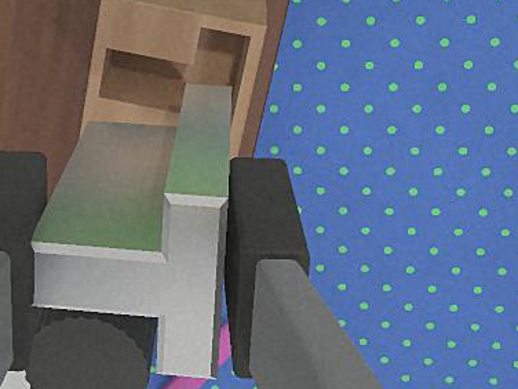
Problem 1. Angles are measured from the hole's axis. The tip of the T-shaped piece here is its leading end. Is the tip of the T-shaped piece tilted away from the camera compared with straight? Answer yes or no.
yes
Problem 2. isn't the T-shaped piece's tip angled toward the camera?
no
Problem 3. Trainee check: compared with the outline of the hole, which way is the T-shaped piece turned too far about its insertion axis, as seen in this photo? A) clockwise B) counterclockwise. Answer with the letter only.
B
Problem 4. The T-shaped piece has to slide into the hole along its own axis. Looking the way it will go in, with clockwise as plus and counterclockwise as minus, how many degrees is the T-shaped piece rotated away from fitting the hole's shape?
-8°
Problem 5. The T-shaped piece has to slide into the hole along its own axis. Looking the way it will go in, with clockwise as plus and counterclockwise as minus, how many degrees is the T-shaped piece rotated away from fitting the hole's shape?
-8°
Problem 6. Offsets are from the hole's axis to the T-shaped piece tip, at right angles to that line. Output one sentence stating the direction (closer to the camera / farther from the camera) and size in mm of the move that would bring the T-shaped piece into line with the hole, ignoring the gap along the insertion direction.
Move it 5.8 mm closer to the camera.
